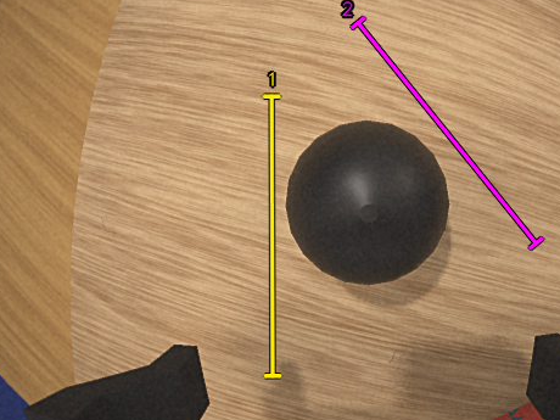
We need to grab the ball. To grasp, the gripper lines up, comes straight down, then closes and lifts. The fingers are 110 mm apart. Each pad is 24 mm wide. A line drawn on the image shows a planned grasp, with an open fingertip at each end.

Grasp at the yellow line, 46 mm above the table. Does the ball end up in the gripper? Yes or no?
No
